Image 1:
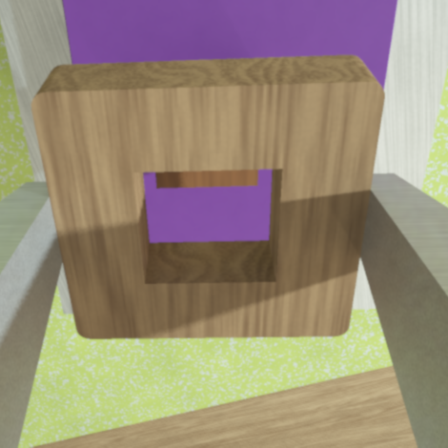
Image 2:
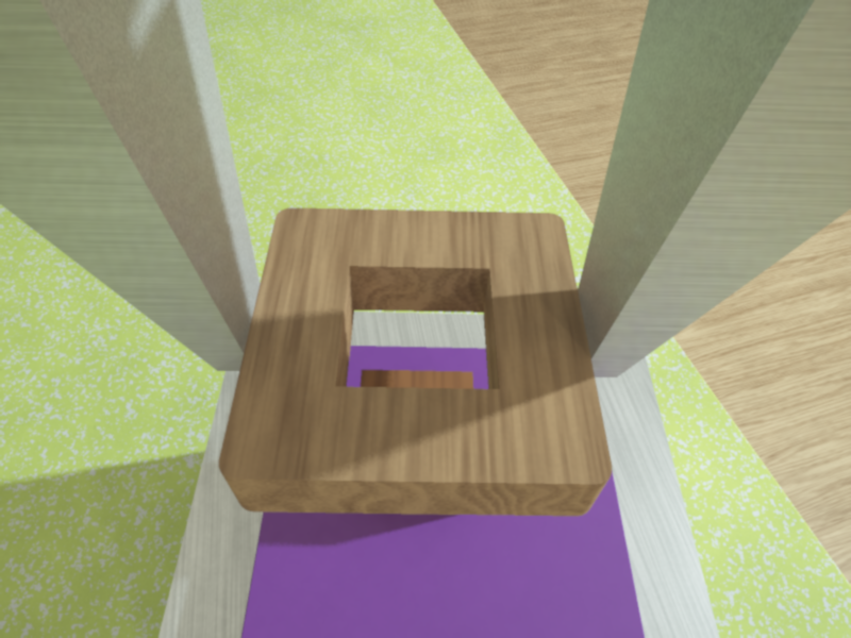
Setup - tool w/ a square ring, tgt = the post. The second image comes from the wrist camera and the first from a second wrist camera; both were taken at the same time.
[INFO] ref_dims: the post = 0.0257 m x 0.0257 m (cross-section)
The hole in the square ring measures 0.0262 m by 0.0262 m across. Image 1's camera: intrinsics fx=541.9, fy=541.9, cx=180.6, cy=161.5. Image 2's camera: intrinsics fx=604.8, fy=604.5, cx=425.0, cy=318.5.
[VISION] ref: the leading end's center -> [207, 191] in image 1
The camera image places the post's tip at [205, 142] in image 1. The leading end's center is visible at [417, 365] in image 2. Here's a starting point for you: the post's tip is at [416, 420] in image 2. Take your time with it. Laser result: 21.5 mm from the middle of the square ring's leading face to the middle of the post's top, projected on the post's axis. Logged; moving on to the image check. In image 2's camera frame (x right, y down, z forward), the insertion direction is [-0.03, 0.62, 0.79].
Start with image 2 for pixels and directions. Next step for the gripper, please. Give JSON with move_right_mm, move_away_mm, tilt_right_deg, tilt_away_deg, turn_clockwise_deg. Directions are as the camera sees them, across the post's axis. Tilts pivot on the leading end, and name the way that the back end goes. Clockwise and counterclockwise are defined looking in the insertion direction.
{"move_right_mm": 0.0, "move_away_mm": 0.0, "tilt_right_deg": 0, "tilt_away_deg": 0, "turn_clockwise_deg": 0}
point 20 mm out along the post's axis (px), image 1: [207, 187]
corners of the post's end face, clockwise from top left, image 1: [148, 95], [260, 91], [257, 185], [156, 188]
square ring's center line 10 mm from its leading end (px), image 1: [208, 220]
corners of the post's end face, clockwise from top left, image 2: [361, 369], [472, 371], [478, 477], [352, 474]
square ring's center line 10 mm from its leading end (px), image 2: [418, 333]
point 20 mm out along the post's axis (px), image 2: [417, 369]
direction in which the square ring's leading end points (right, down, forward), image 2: [-0.02, 0.62, 0.79]
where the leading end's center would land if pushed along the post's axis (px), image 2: [416, 420]
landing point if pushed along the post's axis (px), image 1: [205, 142]
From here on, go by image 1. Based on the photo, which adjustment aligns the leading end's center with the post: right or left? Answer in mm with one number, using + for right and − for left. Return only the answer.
0
